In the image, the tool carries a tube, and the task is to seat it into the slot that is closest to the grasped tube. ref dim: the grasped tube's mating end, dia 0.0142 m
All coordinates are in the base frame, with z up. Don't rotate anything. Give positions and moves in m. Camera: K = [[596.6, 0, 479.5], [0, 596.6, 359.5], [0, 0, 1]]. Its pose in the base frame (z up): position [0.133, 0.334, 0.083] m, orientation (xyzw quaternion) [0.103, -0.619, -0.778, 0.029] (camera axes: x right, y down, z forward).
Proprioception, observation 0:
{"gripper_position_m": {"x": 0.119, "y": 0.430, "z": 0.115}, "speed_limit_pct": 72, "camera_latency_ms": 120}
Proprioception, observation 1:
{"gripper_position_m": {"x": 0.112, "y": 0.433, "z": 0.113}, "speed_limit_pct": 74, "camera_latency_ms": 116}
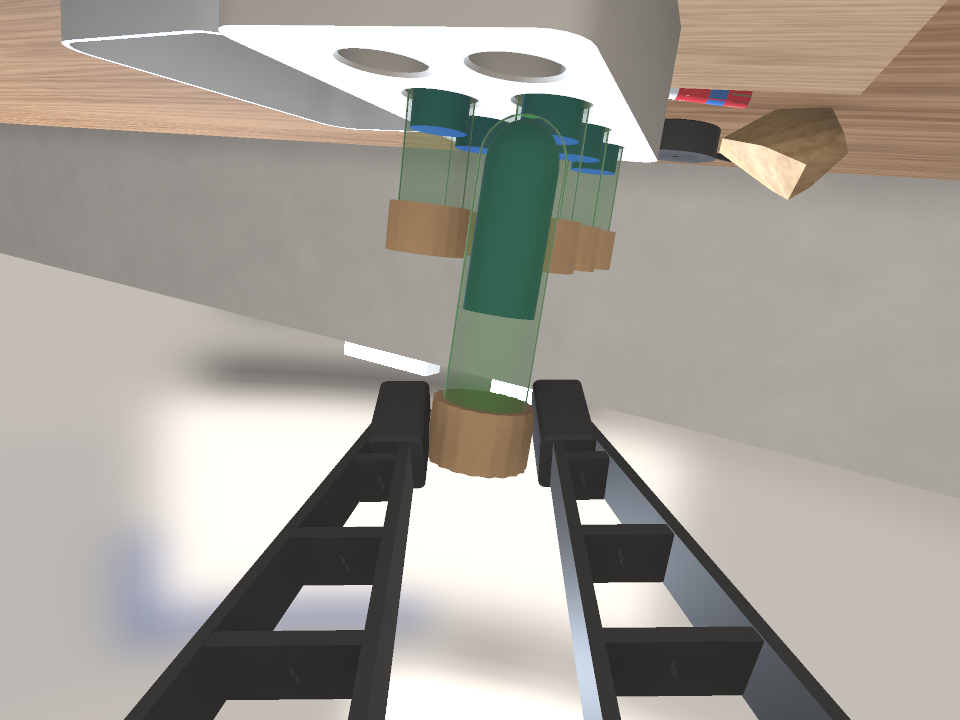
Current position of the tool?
{"x": 0.112, "y": 0.433, "z": 0.113}

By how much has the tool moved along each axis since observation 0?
{"x": -0.007, "y": 0.003, "z": -0.002}

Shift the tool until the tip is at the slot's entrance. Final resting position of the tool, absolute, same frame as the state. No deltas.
{"x": 0.115, "y": 0.435, "z": 0.106}
